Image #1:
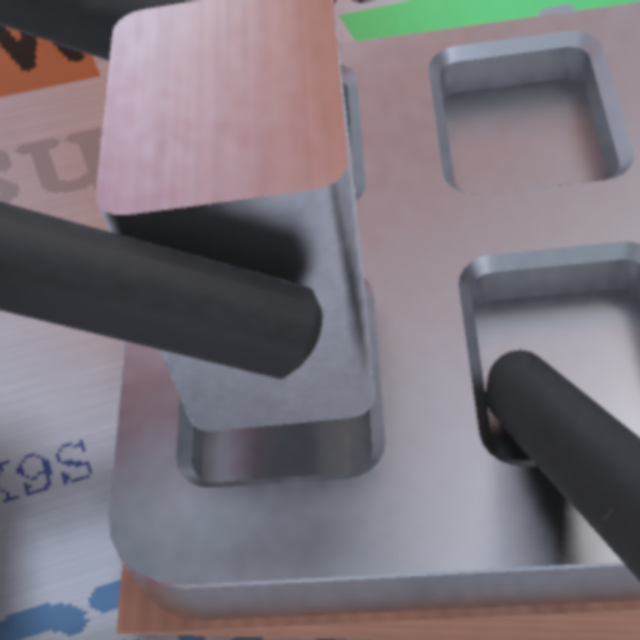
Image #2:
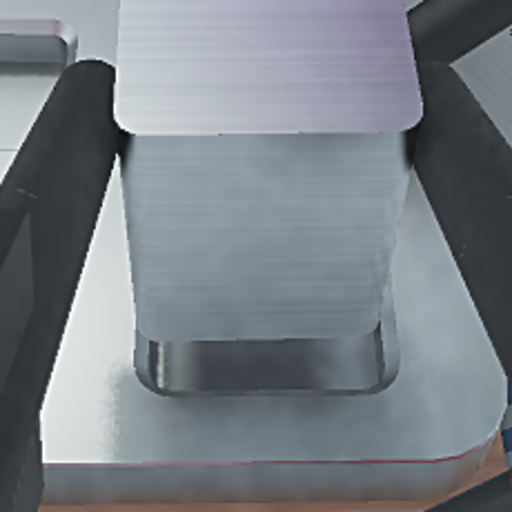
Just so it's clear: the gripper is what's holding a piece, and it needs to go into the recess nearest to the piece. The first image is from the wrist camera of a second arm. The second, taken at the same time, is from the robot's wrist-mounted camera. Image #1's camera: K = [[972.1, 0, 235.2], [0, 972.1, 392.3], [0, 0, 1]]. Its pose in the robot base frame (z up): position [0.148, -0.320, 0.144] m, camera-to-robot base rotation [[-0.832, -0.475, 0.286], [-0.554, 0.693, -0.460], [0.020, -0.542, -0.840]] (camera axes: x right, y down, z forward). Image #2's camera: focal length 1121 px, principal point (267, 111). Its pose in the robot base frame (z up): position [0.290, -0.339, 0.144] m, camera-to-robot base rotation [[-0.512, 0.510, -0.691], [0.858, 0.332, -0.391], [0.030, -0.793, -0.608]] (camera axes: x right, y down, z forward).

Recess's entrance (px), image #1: (278, 372)
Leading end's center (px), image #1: (277, 326)
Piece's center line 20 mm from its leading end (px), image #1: (255, 236)
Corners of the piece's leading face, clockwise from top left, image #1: (192, 251), (359, 230), (377, 415), (187, 433)
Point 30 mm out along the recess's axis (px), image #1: (245, 246)
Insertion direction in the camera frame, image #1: [0.18, 0.54, 0.83]
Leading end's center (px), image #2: (255, 257)
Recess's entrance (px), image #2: (265, 300)
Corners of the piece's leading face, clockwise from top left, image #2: (140, 186), (362, 182), (382, 336), (135, 342)
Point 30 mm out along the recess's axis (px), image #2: (273, 179)
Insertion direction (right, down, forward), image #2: [-0.04, 0.66, 0.75]
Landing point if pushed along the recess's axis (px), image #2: (253, 293)
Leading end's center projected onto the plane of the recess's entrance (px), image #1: (286, 362)

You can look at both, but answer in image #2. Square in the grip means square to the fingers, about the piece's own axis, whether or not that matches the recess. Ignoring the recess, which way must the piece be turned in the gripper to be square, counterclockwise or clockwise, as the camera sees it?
It must be turned clockwise in the gripper.

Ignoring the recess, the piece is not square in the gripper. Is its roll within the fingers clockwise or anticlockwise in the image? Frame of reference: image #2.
Anticlockwise

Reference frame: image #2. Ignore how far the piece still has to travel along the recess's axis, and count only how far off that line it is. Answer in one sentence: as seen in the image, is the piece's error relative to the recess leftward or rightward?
Its error is leftward.

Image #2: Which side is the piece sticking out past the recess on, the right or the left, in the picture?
left

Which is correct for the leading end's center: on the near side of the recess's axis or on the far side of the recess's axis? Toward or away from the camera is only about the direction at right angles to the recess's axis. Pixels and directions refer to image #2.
Far side

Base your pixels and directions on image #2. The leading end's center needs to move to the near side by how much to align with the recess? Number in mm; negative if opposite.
1.2

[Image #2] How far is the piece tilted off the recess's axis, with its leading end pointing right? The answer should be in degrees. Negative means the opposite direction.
0

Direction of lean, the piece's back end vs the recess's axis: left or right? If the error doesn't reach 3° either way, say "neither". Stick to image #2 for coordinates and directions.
neither

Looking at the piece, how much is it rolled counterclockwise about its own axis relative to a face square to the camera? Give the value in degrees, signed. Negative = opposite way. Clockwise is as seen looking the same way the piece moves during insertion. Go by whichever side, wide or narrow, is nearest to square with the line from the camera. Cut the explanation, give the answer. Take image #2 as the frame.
4
